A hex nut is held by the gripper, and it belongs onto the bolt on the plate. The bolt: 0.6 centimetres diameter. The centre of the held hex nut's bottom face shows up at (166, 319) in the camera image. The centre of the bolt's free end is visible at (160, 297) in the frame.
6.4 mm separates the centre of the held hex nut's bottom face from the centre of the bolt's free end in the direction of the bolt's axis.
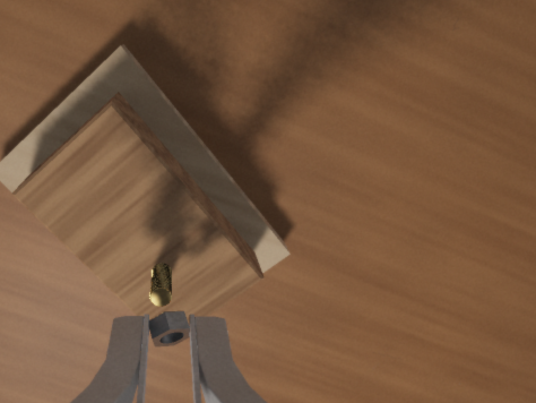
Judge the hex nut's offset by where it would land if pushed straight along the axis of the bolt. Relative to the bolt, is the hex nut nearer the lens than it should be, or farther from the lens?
Farther
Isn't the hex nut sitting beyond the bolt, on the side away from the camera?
Yes
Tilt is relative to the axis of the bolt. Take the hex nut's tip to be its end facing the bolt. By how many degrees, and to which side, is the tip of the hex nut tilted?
16° to the left
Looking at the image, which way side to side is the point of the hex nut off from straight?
Left
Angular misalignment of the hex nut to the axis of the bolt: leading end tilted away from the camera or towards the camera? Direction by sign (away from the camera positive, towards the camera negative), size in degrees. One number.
-32
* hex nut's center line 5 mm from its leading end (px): (171, 337)
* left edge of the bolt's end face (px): (149, 297)
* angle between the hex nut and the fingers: 35°
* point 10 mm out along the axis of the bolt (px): (160, 318)
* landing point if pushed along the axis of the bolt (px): (166, 306)
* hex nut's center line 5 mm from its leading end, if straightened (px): (166, 331)
